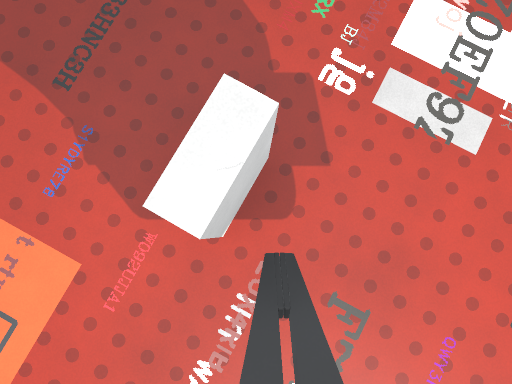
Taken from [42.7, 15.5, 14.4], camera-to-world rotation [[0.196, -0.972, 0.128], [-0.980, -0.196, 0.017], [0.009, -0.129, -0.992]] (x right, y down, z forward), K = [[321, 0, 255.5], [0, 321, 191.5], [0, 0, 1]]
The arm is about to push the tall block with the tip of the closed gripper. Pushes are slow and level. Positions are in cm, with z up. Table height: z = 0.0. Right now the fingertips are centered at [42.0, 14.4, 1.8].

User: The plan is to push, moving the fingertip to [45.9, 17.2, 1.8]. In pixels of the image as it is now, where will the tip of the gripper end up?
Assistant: [228, 146]

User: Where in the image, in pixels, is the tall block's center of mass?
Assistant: [223, 175]

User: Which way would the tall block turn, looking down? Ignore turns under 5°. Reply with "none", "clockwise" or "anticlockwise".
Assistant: anticlockwise
